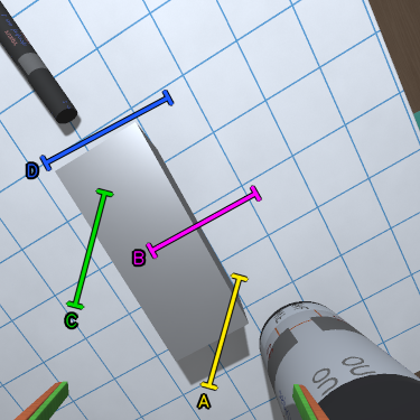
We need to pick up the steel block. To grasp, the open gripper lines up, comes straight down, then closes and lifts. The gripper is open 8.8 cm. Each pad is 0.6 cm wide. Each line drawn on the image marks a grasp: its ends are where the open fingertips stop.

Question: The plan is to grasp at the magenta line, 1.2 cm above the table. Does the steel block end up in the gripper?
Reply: No
